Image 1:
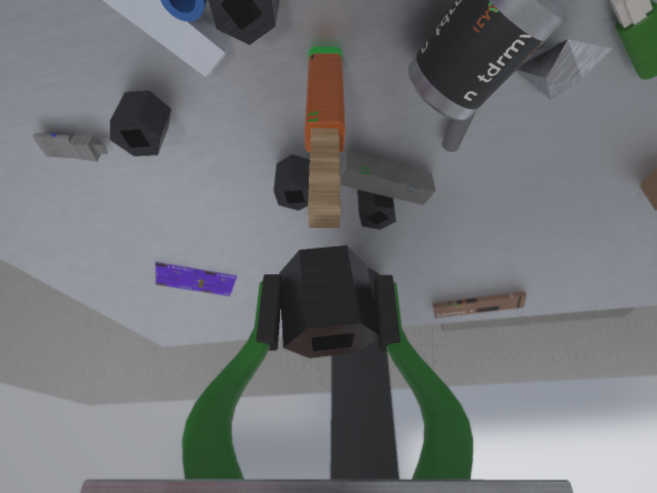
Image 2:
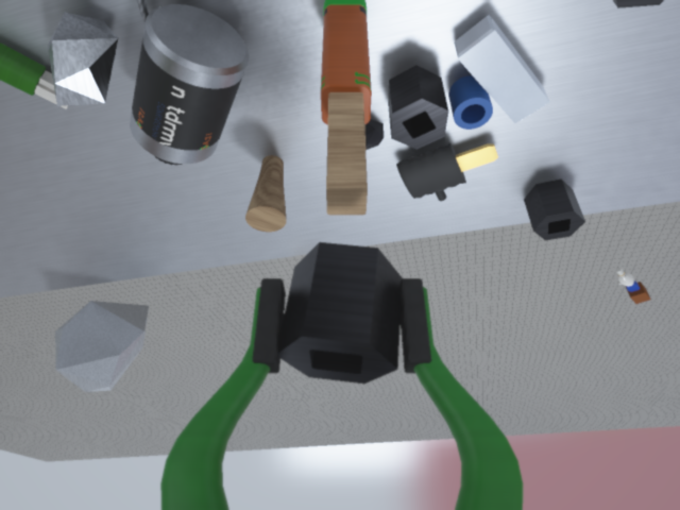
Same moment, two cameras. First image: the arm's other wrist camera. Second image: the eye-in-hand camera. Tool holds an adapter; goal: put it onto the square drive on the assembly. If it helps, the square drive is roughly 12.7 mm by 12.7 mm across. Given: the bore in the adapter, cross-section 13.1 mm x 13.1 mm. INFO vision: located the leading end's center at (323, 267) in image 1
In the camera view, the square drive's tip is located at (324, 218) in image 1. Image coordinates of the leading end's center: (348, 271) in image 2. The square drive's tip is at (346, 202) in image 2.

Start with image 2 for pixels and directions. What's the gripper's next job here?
Tilt the adapter's rear end 7 degrees to the right, pivoting on its leading end. Move the adapter 2.5 mm nearer to the camera. Then slide it straight on.
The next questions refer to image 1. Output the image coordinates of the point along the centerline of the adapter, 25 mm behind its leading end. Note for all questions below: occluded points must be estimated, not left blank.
(331, 335)
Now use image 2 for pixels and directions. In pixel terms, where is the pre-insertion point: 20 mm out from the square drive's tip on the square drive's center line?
(347, 254)
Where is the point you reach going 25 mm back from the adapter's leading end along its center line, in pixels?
(337, 353)
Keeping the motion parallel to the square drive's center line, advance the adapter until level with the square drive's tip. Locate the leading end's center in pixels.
(347, 207)
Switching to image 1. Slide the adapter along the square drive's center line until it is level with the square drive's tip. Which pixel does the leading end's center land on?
(323, 214)
